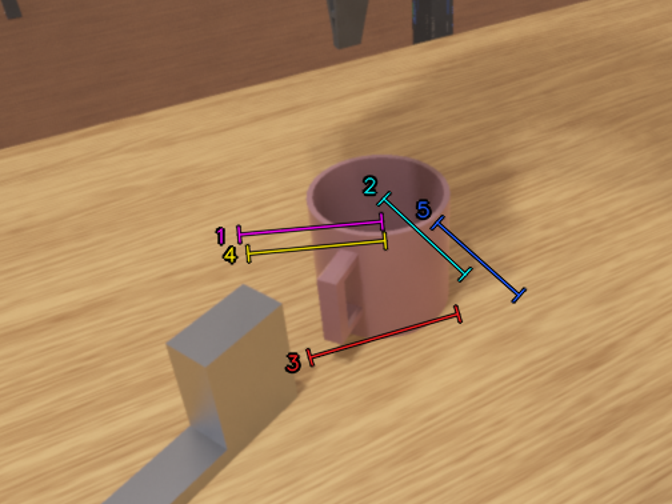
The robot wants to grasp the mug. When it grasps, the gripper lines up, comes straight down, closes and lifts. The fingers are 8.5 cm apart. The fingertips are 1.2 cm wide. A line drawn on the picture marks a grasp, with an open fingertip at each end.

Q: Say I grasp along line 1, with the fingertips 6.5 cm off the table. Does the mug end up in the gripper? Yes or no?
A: Yes
